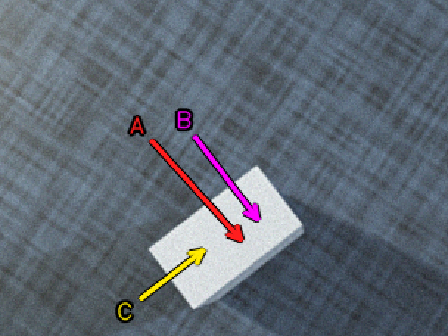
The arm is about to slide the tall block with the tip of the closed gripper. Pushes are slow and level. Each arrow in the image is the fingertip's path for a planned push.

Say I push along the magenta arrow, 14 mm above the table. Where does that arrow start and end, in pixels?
From (195, 137) to (257, 218)

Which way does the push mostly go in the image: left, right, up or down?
down

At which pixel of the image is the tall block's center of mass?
(235, 239)

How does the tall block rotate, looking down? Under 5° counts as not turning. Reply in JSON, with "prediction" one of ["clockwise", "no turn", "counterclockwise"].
{"prediction": "clockwise"}
